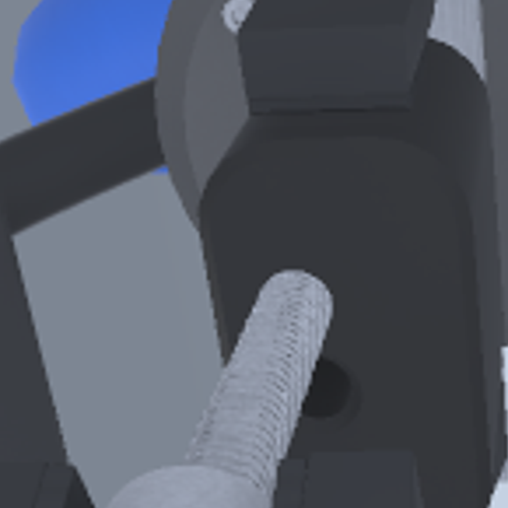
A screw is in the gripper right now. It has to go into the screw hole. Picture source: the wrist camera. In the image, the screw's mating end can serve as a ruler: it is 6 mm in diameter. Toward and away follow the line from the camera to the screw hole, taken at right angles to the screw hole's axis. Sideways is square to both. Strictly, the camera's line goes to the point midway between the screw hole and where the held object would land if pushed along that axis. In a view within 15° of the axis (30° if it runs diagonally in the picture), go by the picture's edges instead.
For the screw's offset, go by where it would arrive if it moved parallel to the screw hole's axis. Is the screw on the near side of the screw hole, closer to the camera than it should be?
Yes

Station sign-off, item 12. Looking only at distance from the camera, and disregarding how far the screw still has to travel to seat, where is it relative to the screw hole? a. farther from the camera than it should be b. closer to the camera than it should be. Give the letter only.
b
